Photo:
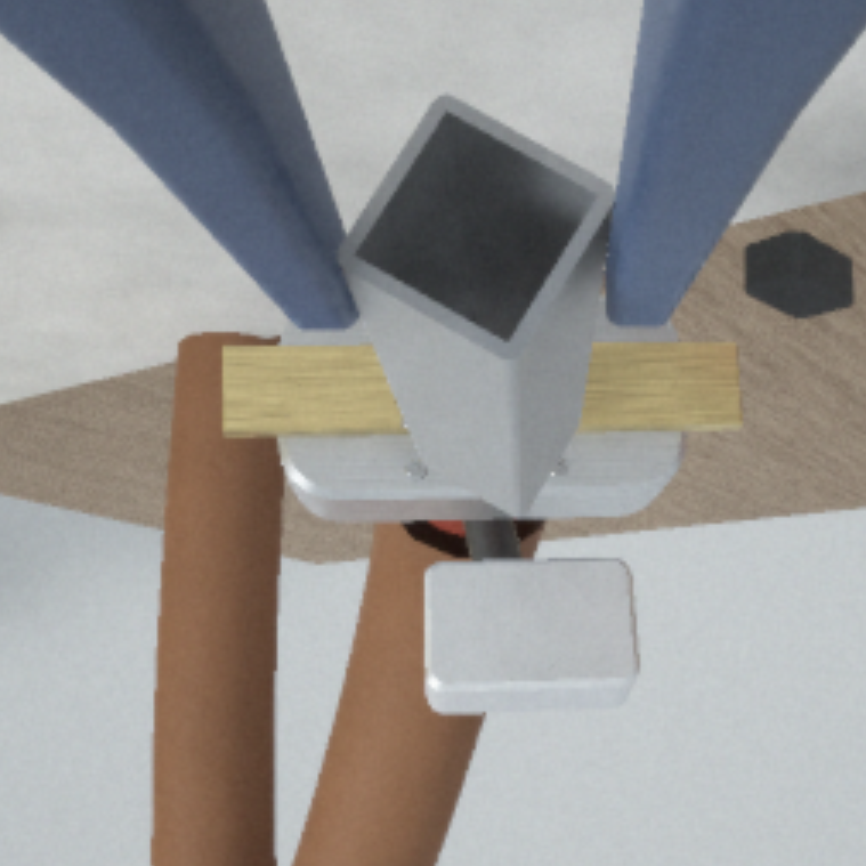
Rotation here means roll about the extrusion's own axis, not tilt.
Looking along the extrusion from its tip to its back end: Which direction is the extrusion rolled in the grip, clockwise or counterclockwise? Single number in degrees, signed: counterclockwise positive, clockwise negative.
31
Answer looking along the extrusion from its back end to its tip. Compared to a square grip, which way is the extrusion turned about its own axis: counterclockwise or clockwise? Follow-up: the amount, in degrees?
clockwise, 31°
